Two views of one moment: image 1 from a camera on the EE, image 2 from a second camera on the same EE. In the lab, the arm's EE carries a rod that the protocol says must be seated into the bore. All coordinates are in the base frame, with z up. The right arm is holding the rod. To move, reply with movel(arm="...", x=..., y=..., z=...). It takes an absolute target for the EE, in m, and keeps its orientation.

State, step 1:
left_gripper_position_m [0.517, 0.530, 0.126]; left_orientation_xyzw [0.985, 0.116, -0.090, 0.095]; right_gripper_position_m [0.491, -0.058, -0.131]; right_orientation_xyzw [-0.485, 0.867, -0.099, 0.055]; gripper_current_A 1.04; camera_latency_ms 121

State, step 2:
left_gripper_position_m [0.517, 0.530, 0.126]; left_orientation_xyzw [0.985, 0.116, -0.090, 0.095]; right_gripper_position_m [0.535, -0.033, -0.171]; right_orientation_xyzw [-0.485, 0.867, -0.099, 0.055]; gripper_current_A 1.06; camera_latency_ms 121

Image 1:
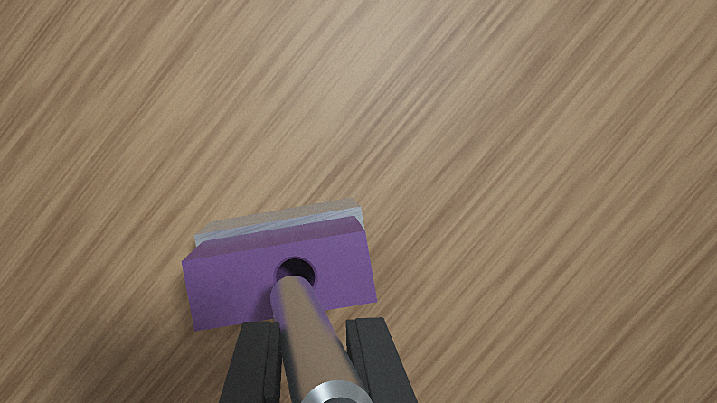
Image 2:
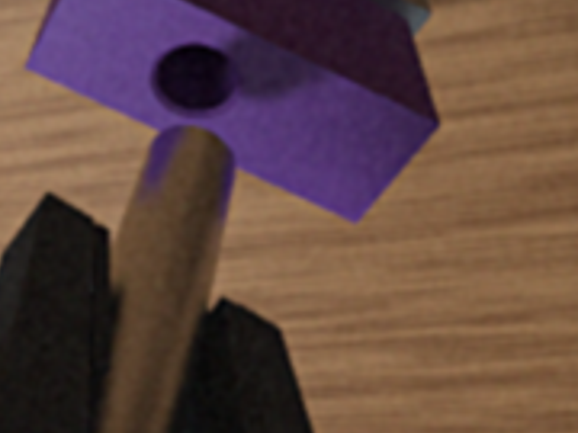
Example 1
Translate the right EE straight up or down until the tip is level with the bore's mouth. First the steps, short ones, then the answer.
Now at [0.535, -0.033, -0.171]
Move by [0.000, 0.000, -0.020]
x: 0.535 + 0.000 = 0.535
y: -0.033 + 0.000 = -0.033
z: -0.171 - 0.020 = -0.191
=> movel(arm="right", x=0.535, y=-0.033, z=-0.191)
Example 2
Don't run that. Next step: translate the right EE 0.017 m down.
movel(arm="right", x=0.535, y=-0.033, z=-0.188)
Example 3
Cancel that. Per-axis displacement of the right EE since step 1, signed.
[0.044, 0.025, -0.040]
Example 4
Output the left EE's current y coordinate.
0.530
